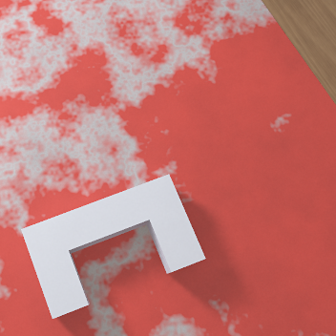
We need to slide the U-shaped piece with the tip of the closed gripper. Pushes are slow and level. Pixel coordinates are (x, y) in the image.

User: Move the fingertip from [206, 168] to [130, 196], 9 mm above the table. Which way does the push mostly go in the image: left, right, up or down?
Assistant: left

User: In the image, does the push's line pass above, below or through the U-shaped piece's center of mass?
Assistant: Above it

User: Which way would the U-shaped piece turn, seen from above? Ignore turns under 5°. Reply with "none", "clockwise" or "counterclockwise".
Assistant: counterclockwise
